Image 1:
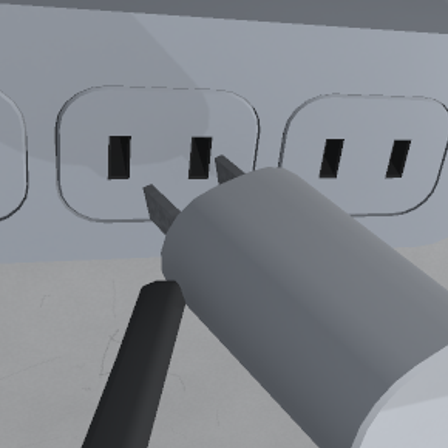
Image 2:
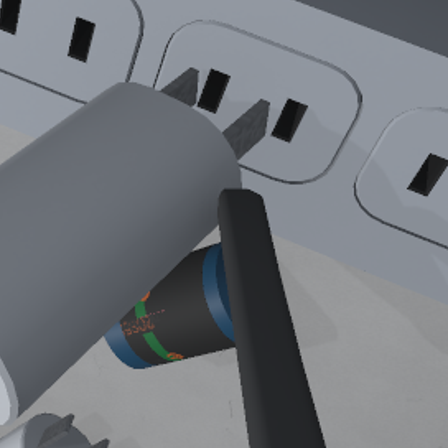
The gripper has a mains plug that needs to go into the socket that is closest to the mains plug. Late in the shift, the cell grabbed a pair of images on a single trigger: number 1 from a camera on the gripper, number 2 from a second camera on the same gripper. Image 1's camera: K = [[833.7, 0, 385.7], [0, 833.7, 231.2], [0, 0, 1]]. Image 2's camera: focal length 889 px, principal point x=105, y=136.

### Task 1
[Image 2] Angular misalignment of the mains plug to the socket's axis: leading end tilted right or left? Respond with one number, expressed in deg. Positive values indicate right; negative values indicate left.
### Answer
20.5
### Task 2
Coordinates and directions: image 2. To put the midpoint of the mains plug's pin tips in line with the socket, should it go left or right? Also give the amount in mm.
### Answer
4 mm right
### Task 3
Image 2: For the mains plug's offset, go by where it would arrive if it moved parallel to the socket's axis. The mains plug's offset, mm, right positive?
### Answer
-4 mm
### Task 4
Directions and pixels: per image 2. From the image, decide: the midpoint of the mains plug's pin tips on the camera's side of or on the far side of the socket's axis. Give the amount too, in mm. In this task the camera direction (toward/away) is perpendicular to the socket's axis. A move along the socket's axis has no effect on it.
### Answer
3 mm to the camera's side
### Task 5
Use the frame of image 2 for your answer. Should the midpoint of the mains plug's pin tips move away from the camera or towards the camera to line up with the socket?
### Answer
away
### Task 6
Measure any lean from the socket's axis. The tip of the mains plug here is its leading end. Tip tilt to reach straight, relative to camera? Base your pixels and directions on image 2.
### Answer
4.2° away from the camera.
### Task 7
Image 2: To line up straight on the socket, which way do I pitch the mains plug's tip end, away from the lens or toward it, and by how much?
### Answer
Away from the lens, 4.2°
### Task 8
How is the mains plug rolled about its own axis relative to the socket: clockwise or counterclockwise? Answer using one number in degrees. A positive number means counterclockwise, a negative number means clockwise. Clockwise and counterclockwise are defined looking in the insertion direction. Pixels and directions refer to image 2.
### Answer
12.7
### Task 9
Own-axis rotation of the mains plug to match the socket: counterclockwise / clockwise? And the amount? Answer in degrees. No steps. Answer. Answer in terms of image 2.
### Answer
12.7 degrees clockwise
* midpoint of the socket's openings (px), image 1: x=160, y=158
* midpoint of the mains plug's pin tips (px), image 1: x=185, y=185
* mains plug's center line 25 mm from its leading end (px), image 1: x=272, y=264
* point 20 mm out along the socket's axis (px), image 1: x=177, y=232
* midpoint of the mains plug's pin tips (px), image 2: x=229, y=99
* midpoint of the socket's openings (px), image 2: x=251, y=106
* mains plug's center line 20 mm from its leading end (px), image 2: x=149, y=166
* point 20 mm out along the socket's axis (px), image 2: x=222, y=187
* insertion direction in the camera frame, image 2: [0.32, -0.60, 0.73]
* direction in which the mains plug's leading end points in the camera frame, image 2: [0.64, -0.49, 0.59]
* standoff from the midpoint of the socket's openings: 4 mm
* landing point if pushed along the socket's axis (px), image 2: x=234, y=85
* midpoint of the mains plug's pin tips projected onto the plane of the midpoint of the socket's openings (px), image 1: x=181, y=172
